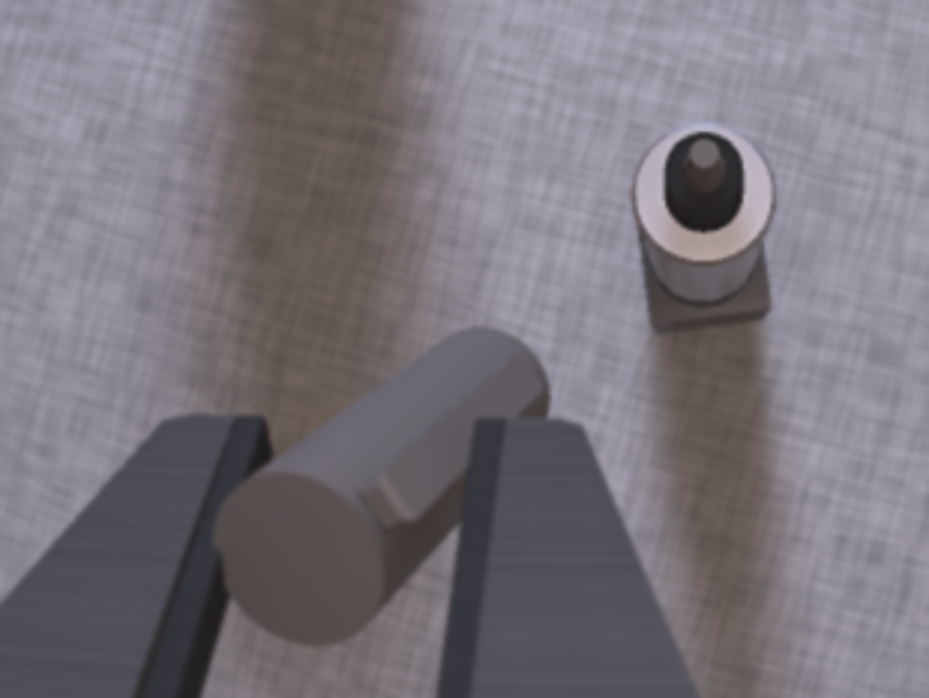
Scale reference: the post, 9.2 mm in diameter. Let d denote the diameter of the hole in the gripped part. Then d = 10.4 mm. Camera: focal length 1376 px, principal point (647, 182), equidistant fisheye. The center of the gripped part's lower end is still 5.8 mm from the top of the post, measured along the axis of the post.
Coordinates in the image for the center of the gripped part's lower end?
(486, 391)
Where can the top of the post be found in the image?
(704, 153)
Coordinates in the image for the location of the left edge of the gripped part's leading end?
(423, 387)
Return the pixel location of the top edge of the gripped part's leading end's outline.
(481, 326)
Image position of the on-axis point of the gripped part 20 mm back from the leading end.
(408, 461)
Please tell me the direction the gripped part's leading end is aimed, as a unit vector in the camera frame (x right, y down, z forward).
[0.20, -0.13, 0.97]
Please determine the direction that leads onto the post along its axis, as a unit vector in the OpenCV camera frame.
[0.04, 0.16, 0.99]
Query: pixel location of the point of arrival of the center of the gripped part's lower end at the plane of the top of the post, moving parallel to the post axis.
(496, 391)
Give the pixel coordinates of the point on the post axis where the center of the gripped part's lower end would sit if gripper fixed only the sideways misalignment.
(704, 142)
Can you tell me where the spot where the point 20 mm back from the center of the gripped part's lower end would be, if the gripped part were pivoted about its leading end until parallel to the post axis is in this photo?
(446, 389)
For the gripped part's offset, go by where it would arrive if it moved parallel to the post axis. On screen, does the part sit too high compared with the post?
No
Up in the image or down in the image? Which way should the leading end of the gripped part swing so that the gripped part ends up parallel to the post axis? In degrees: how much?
16 deg down
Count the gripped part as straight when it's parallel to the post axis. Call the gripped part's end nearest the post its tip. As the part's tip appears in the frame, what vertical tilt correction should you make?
Tip tilted down
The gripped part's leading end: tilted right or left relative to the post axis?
right
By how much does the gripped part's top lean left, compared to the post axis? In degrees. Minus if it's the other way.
9
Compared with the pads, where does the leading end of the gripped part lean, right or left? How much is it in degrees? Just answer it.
11 deg right
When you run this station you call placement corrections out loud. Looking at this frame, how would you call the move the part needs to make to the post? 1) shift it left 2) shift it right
2
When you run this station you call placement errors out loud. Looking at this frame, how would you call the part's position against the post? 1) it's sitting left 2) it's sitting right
1
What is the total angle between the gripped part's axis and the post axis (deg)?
19
